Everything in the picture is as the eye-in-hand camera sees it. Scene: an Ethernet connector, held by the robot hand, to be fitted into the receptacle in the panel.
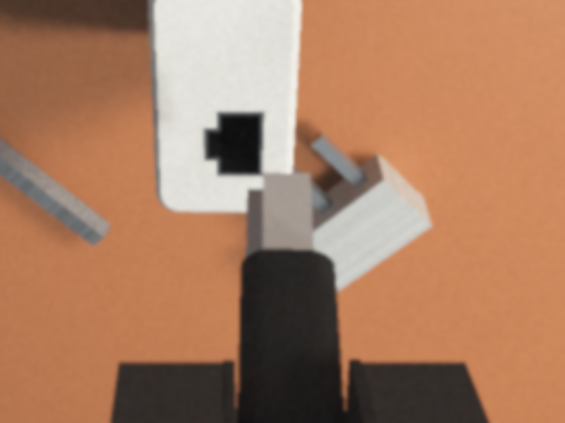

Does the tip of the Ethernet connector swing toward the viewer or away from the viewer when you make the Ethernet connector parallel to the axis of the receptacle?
away
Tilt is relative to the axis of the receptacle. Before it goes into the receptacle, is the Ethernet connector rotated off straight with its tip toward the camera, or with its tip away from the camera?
It's rotated with its tip toward the camera.
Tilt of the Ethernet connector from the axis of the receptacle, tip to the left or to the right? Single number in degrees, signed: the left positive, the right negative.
-2
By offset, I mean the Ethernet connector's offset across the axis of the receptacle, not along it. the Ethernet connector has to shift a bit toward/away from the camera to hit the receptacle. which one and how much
away, 7 mm
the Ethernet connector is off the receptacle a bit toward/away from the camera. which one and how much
toward, 7 mm
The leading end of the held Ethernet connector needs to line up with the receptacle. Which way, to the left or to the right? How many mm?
left, 7 mm
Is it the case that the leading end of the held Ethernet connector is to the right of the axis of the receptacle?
yes
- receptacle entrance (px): (239, 144)
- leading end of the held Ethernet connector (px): (284, 200)
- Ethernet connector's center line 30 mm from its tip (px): (288, 375)
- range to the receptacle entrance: 16.9 cm
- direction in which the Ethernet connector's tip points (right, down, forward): [0.03, -0.71, 0.70]
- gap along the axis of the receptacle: 28 mm
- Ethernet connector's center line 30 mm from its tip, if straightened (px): (296, 342)
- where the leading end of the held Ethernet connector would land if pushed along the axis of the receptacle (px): (276, 106)
